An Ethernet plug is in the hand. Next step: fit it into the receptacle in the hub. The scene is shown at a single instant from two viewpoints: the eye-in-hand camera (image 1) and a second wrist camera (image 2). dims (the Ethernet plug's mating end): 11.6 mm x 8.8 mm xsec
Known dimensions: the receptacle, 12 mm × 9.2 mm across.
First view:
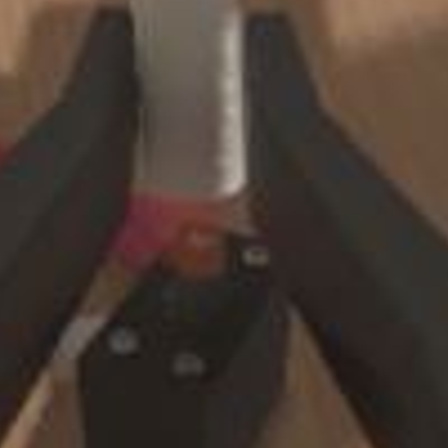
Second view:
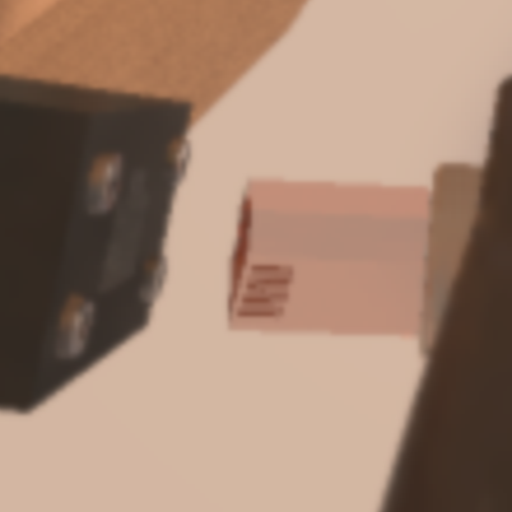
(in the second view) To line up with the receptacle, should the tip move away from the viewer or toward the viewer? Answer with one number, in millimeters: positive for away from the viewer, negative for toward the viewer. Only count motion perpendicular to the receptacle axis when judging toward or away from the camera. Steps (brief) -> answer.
The second view: tip at (240, 254), receptacle at (126, 240)
The first view: tip at (201, 254), receptacle at (201, 298)
Let g be the gap along the axis, d the offset away from the second view's camera, and s the offset downward in the second view
s ≈ -0.2 mm
In the second view it looks 8.9 mm out along the axis: 0.98 g + 0.19 d = 8.9
In the first view it looks -0.1 mm across the axis (right is positive): 0.51 d + 0.86 s = -0.1
Solving: g = 9.1 mm, d = 0.1 mm
Answer: -0.1

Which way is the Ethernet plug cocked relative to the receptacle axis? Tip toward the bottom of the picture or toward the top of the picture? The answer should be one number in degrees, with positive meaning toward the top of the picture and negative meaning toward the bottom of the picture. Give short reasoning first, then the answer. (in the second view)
Tip at (240, 254)
10 mm back along its center line: (365, 259)
If it were straight, that would be at (363, 270)
The difference has a component of 11.8 px toward the top of the picture
At about 12.69 px/mm, that's 11.8 / 12.69 = 0.9 mm
Its tail end leans asin(0.9 / 10) = 5° that way, so its tip points toward the bottom of the picture
Answer: -5

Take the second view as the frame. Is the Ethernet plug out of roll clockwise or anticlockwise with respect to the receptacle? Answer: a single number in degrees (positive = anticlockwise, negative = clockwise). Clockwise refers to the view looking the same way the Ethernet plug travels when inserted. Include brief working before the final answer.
Across its tip, its midline runs from (237, 301) to (242, 205)
Matched to the receptacle, that would run from (234, 309) to (246, 199)
So it's rolled about 24° anticlockwise
Answer: 24
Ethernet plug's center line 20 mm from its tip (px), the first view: (194, 141)
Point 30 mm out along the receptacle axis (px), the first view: (204, 141)
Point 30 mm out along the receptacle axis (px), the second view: (495, 291)
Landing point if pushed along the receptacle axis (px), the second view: (126, 238)
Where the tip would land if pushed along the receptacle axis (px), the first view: (200, 297)

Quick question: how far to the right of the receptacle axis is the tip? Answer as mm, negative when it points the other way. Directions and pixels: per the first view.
-0.1
